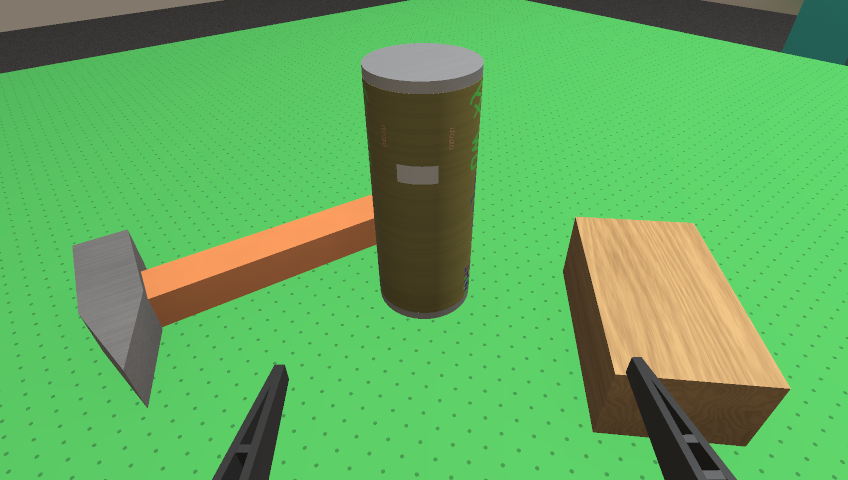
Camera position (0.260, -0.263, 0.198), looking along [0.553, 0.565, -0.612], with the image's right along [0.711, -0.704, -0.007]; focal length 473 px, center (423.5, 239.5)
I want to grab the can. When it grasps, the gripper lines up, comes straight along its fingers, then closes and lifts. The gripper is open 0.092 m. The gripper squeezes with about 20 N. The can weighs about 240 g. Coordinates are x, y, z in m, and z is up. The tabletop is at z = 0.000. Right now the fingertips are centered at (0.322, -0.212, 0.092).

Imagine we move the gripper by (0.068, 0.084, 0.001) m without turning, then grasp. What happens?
A finger catches its edge, and pushes it aside.
